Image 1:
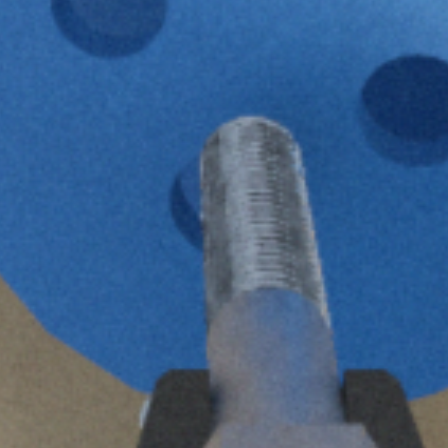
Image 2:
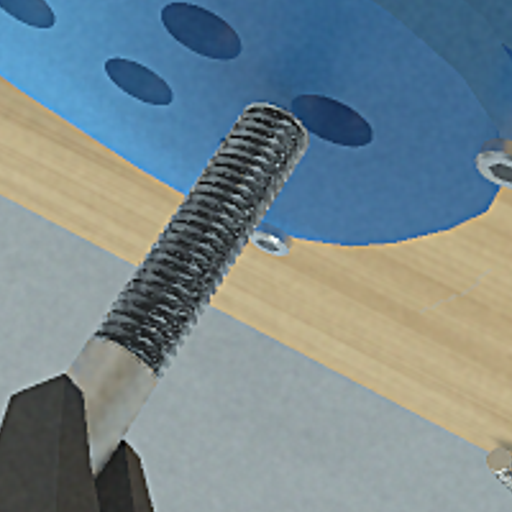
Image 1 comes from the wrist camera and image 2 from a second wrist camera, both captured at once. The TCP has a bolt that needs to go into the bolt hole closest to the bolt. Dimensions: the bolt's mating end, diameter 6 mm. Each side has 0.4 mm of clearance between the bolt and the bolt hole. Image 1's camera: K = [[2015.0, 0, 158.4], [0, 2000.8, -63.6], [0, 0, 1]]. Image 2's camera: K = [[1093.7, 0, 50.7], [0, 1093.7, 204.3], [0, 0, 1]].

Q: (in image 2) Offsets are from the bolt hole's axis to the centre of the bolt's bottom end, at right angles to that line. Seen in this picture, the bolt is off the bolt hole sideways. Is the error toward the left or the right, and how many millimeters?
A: Toward the left, 3.5 mm

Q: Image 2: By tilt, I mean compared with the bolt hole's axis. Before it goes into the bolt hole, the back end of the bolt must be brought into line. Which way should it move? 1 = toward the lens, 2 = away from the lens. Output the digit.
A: 2

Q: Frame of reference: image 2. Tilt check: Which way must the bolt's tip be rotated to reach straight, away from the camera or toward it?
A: The tip must be rotated 7° toward the camera.

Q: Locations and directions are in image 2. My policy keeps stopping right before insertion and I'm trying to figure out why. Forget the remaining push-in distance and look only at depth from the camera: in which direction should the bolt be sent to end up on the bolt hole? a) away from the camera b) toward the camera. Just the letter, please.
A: b

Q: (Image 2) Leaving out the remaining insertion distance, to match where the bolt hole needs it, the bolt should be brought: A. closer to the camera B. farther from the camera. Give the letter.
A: A

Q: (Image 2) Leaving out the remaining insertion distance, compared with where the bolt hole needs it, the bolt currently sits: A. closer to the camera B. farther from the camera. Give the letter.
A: B

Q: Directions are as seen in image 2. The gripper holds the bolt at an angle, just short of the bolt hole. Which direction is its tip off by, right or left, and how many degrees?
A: Right, 4 degrees
